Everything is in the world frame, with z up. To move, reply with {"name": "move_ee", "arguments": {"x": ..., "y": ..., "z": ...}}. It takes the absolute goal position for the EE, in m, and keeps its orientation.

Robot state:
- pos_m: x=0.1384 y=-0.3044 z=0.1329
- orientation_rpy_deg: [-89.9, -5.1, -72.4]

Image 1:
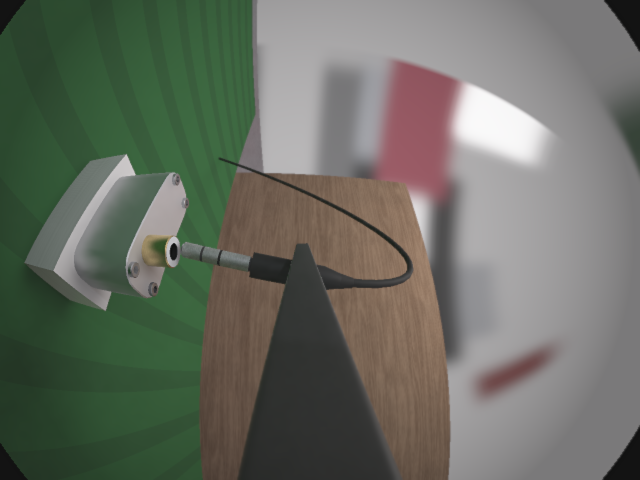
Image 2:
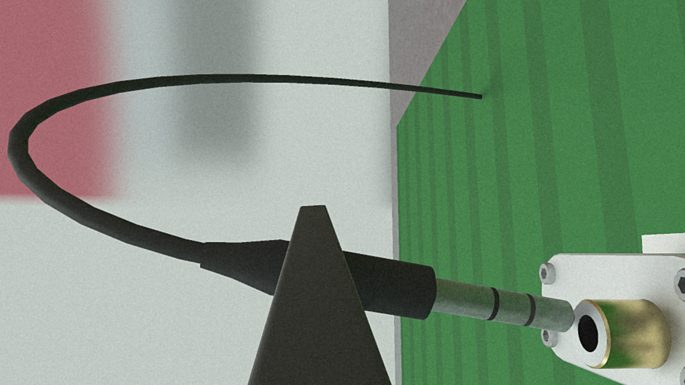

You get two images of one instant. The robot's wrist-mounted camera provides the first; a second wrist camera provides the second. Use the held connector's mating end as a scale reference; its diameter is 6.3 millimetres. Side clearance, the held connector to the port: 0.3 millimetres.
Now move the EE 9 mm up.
{"name": "move_ee", "arguments": {"x": 0.1384, "y": -0.3044, "z": 0.1419}}
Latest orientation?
[-89.9, -5.1, -72.4]
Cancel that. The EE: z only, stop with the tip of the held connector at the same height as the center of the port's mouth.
{"name": "move_ee", "arguments": {"x": 0.1384, "y": -0.3044, "z": 0.1308}}
